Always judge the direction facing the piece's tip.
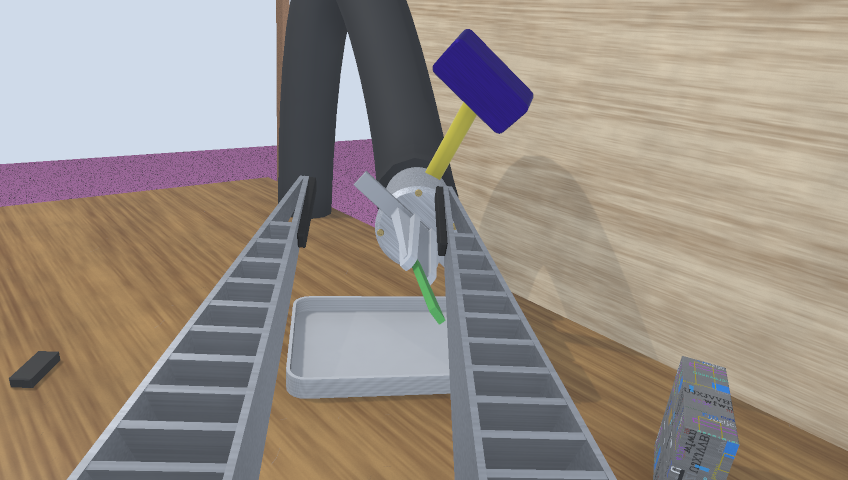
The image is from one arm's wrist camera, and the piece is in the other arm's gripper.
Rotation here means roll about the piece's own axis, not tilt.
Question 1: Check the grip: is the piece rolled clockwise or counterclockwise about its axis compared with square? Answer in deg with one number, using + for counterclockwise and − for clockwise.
-12
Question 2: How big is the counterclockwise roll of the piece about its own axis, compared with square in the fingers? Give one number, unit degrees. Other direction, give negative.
-12
